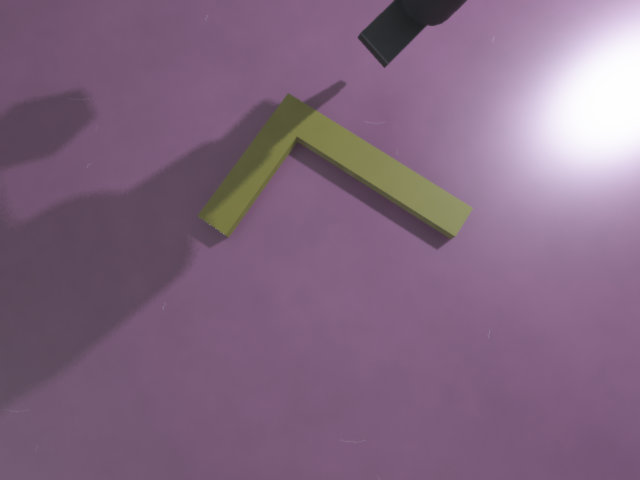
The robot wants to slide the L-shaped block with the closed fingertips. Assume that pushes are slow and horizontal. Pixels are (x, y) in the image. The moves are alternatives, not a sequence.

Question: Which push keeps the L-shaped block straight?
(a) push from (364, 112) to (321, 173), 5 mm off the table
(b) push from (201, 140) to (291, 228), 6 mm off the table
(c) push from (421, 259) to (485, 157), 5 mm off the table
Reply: (a)

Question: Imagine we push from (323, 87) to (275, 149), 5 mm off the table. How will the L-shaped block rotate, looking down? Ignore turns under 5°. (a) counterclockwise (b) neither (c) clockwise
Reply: a

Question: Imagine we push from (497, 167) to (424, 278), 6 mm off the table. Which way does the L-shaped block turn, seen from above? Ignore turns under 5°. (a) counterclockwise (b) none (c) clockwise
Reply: c

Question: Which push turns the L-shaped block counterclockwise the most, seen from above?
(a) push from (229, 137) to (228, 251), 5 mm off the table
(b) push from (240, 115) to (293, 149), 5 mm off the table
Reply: (a)

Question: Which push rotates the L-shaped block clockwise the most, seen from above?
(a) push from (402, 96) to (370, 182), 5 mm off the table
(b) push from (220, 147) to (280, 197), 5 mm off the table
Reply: (a)

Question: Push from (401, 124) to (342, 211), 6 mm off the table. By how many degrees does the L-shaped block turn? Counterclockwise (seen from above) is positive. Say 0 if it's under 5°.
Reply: -32
